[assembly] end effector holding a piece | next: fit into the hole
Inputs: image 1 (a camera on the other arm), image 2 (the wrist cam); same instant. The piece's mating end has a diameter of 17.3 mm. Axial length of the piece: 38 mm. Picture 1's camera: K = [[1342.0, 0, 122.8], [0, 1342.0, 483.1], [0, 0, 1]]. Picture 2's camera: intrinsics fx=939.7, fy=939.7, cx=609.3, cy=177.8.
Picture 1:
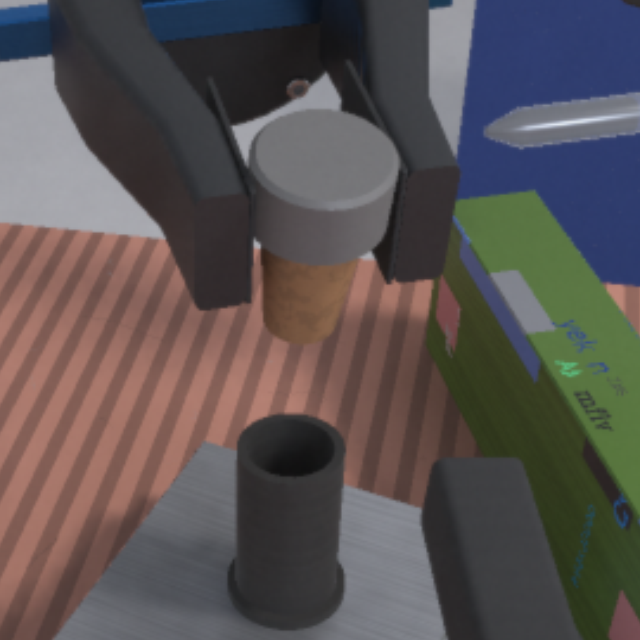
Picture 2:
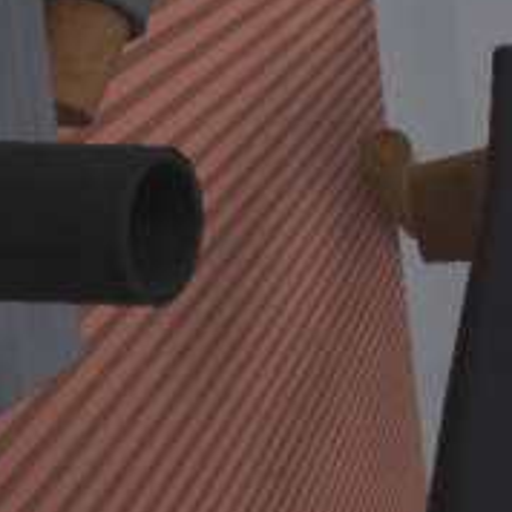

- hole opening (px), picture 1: (290, 447)
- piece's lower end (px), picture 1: (299, 316)
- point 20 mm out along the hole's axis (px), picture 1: (293, 368)
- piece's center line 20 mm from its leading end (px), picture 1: (311, 236)
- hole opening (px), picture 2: (165, 225)
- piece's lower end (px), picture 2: (418, 215)
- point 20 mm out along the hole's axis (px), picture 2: (309, 229)
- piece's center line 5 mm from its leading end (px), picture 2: (455, 209)
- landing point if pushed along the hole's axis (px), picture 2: (173, 208)
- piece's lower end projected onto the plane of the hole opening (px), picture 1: (294, 457)
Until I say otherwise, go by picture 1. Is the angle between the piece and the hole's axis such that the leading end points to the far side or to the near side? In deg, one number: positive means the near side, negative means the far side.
-11.5
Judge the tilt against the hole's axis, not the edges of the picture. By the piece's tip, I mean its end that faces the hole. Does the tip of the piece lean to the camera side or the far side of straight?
It leans to the far side, by 11.5°.
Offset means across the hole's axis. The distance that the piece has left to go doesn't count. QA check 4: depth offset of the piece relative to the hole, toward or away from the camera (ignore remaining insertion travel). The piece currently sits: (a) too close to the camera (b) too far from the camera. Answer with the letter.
a
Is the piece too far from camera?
No
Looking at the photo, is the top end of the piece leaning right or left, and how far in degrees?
Right, 4.4°
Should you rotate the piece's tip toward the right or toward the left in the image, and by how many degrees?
Toward the right, 4.4°
